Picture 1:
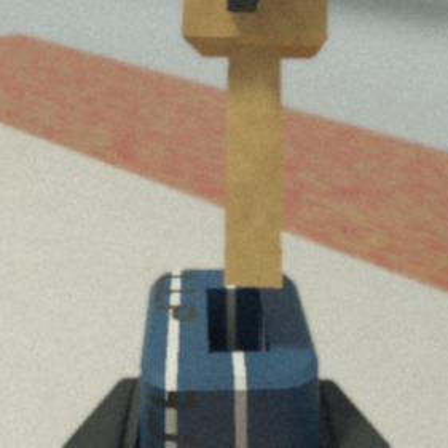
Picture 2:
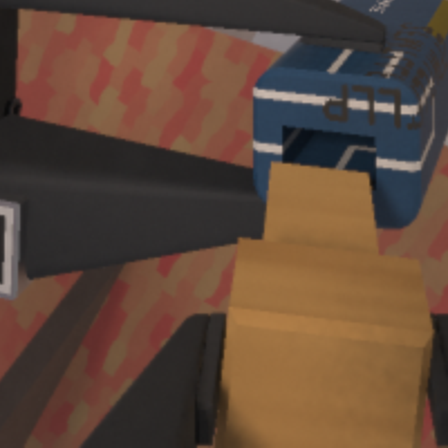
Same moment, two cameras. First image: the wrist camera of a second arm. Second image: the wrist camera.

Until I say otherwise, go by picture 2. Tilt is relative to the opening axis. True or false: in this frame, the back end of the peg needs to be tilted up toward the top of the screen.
True

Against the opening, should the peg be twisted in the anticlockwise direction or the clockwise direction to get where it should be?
anticlockwise

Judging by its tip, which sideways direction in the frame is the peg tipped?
Left

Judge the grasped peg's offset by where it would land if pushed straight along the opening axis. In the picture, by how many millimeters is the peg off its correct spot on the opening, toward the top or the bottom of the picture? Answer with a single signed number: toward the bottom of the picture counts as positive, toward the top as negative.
+3 mm

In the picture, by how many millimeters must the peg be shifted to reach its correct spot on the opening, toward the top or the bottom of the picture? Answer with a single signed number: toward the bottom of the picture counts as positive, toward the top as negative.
-3 mm

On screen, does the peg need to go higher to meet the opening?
Yes

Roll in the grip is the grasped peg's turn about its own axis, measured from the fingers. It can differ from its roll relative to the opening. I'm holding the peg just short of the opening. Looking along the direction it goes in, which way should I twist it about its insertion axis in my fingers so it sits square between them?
Counterclockwise
